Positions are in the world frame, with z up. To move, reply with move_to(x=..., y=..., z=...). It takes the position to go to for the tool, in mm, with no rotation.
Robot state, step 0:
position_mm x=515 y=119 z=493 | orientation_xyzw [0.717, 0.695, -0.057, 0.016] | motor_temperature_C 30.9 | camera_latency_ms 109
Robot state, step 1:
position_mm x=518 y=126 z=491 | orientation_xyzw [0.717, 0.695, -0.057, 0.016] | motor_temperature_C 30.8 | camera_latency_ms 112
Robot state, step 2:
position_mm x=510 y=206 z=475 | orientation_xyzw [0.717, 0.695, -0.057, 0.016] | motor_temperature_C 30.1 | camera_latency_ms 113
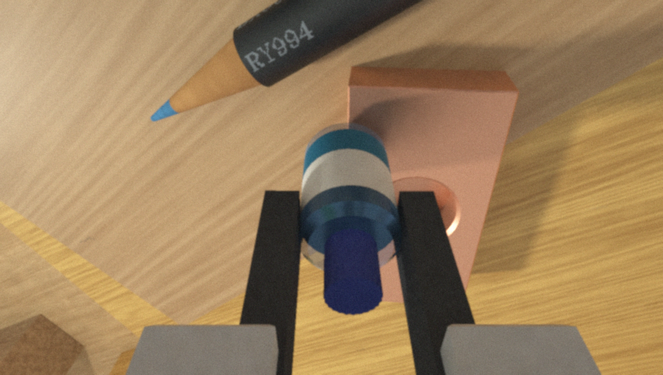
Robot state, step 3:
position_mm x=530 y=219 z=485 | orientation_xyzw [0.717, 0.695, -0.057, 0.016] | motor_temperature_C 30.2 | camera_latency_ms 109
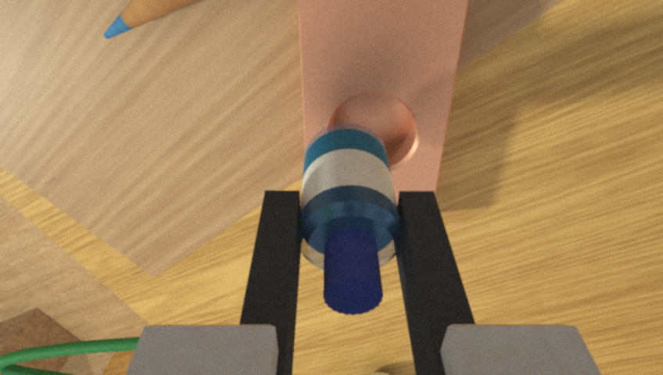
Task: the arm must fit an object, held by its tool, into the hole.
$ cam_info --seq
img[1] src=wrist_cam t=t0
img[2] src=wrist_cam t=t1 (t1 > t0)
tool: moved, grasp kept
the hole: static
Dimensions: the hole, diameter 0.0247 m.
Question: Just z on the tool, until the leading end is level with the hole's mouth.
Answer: move_to(x=530, y=219, z=470)

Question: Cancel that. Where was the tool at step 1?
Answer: x=518 y=126 z=491

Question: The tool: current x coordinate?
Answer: 530

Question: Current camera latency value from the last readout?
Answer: 109 ms
